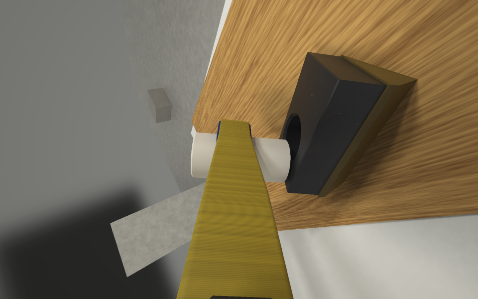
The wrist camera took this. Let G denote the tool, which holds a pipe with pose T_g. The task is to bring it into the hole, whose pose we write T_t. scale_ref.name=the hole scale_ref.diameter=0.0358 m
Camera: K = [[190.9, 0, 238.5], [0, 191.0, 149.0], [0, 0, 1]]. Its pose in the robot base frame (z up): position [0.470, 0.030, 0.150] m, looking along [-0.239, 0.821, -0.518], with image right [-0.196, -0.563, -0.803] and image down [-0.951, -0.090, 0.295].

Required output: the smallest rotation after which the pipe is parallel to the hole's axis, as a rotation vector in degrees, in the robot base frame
[-1, 1, 0]
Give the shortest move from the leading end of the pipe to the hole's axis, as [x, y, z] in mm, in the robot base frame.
[18.8, -4.4, -4.3]
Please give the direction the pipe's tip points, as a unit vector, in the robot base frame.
[-0.29, -0.48, -0.83]
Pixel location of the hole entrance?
[290, 137]
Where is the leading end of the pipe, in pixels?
[282, 160]
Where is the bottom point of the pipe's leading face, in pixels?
[280, 182]
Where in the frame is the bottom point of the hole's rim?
[288, 160]
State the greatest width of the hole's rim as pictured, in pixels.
45 px
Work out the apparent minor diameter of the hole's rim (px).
16 px
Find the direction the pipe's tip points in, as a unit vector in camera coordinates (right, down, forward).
[0.99, 0.08, 0.11]
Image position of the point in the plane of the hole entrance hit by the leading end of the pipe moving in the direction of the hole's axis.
[285, 161]
